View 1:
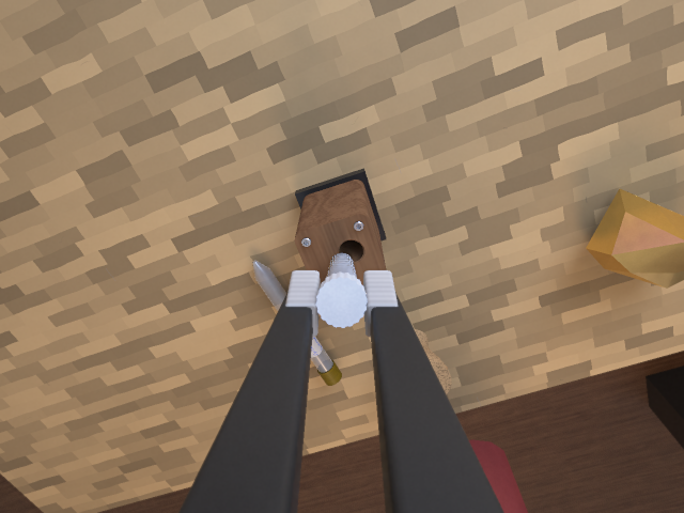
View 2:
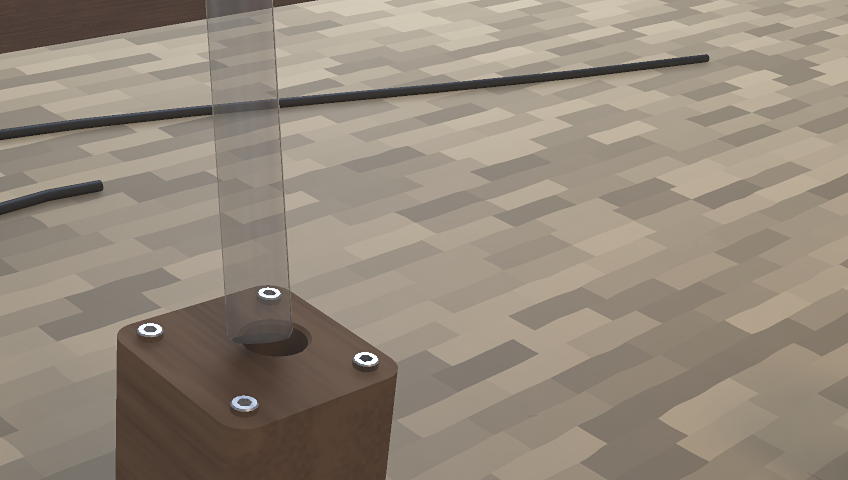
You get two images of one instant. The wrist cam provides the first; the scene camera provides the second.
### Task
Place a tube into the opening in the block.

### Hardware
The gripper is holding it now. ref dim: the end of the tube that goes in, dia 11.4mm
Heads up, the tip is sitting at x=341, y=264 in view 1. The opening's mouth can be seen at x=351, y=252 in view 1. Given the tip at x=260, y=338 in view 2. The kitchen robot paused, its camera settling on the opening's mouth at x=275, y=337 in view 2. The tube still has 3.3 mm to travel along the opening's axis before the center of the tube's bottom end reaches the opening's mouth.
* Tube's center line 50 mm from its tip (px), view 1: x=341, y=280
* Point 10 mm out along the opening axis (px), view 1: x=351, y=261
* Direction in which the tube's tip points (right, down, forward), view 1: [0.00, -0.10, 1.00]
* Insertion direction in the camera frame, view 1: [0.00, -0.45, 0.89]
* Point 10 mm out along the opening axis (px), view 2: x=278, y=288
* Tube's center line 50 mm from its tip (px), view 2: x=242, y=48
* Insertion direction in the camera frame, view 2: [-0.10, 0.90, 0.43]
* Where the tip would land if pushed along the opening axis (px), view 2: x=259, y=354
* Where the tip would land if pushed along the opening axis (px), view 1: x=341, y=261
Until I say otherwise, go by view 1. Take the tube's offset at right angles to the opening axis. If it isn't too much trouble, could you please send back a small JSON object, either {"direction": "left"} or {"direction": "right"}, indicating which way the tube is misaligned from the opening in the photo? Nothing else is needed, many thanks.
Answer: {"direction": "left"}
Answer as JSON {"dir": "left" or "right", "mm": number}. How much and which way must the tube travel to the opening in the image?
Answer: {"dir": "right", "mm": 4.6}
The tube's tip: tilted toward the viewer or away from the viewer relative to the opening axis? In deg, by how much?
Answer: Away, 21.3°
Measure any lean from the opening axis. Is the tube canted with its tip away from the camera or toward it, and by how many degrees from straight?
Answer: Tip away from the camera, 21.3°
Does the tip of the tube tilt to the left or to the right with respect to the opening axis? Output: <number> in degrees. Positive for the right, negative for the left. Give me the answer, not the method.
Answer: -0.4
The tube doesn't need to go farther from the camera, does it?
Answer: No, it doesn't.
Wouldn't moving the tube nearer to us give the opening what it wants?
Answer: Yes
